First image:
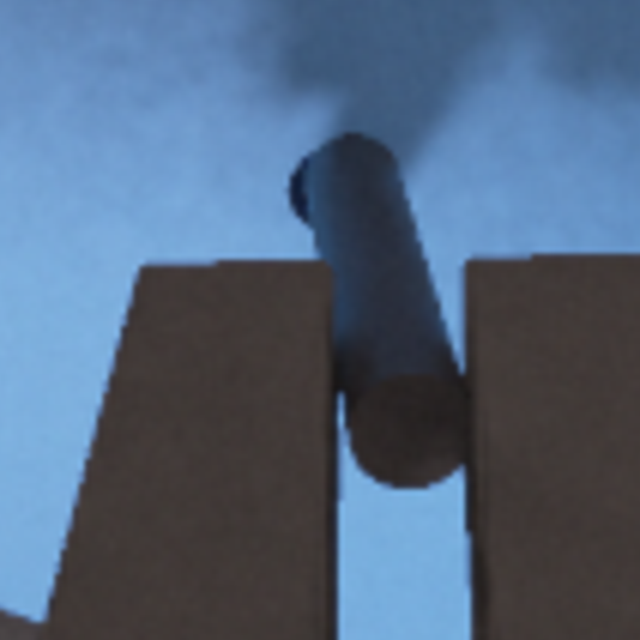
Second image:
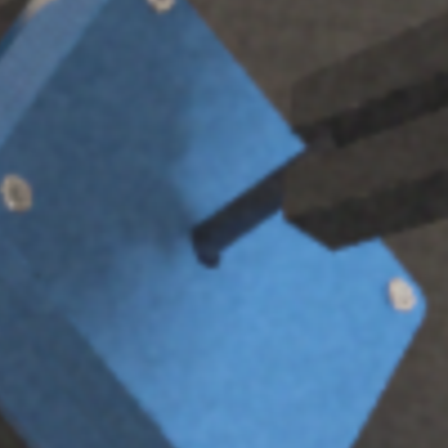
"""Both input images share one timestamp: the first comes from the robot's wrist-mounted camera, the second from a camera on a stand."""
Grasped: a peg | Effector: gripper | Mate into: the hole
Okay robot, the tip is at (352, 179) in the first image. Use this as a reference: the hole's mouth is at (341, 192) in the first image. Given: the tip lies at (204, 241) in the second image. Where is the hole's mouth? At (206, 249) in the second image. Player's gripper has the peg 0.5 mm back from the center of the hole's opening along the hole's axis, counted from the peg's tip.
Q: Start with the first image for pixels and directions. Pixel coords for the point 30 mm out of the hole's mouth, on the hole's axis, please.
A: (336, 538)
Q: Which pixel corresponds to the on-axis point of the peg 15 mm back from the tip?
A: (377, 288)
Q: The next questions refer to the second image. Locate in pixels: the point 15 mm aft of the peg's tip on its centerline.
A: (275, 191)
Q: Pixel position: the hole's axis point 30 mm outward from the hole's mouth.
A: (372, 175)
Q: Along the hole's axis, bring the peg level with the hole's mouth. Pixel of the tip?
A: (202, 242)
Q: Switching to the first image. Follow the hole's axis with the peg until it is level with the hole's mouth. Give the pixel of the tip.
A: (352, 174)
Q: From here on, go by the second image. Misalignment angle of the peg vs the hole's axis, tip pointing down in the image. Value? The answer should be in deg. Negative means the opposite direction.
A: +8
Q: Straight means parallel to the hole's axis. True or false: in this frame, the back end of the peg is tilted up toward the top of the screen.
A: True
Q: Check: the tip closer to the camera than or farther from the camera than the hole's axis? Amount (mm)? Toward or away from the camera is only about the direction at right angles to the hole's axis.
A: 0.3 mm closer
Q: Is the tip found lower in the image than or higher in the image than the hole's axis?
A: Higher
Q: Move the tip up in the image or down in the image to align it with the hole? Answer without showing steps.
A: Down
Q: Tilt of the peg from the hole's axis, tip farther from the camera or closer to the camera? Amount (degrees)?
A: 3 degrees farther
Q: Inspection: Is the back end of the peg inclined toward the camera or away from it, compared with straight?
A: The back end is inclined 3° toward the camera.
